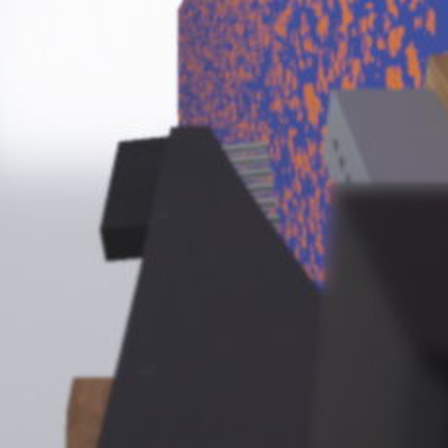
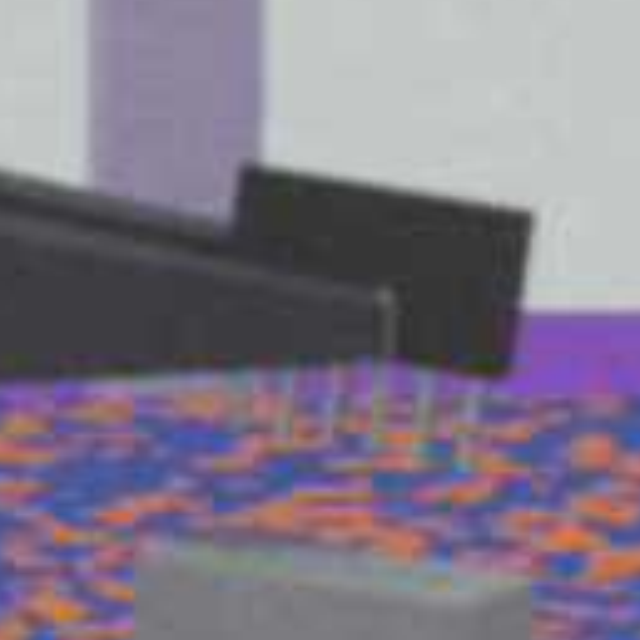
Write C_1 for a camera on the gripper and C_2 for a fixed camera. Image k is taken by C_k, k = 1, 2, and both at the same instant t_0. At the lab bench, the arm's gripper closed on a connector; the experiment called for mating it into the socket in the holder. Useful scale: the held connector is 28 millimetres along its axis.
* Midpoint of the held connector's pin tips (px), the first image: (272, 179)
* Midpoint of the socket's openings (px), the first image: (351, 191)
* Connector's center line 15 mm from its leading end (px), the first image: (186, 188)
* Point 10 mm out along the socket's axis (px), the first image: (293, 191)
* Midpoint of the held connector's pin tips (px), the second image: (349, 448)
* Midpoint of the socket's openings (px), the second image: (334, 563)
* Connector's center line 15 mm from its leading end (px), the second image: (369, 310)
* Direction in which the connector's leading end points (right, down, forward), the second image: [-0.16, 0.98, 0.12]
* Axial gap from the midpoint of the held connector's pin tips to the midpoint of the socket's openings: 13.3 mm
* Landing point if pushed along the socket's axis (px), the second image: (348, 567)
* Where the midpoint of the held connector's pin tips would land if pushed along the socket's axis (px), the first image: (349, 179)

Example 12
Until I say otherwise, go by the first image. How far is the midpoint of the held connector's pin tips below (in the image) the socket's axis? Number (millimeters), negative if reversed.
-2.0

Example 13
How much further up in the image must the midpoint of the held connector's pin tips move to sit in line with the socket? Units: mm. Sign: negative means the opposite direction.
-2.0

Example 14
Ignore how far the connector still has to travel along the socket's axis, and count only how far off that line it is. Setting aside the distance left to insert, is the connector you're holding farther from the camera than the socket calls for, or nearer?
Farther

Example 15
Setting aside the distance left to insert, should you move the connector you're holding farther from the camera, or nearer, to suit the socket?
Nearer

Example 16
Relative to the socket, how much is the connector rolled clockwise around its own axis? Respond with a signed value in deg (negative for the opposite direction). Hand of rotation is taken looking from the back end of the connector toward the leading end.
-10

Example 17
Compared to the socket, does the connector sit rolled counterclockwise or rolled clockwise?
Counterclockwise

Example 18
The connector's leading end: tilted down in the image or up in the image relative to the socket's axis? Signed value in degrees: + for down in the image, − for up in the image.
-6

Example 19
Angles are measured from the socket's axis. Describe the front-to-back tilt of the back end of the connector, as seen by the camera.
Leaning away from the camera

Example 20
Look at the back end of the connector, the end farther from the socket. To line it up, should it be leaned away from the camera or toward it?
Toward it
